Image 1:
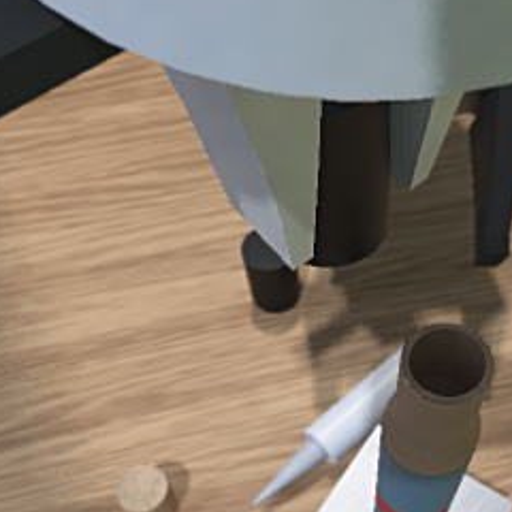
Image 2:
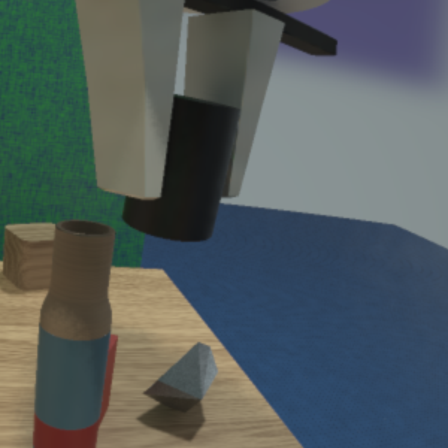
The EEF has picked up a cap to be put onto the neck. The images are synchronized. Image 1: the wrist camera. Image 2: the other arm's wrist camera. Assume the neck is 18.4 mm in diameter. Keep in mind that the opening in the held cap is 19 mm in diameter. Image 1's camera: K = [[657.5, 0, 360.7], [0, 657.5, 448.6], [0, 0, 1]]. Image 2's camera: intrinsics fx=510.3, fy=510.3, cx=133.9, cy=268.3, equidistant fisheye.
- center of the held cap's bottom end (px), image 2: x=167, y=225
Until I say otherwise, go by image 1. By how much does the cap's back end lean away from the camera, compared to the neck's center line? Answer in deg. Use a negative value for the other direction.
3
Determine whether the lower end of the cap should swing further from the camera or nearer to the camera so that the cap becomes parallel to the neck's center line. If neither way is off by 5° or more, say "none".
none
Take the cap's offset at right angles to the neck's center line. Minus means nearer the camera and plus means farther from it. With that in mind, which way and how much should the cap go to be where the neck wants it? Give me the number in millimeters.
-23.2 mm
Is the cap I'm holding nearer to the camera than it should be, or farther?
It's farther than it should be.
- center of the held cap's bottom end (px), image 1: x=330, y=222
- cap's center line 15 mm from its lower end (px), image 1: x=323, y=158
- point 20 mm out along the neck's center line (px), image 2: x=93, y=162
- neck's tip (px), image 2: x=85, y=227
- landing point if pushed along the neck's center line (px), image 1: x=332, y=256
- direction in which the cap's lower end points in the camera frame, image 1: [0.04, 0.43, 0.90]
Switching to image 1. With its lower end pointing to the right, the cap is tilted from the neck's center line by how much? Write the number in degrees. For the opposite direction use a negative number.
3
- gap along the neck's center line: 0.0101 m
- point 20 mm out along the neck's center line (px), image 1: x=462, y=301
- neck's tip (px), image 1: x=447, y=362
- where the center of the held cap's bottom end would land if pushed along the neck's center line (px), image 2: x=161, y=263
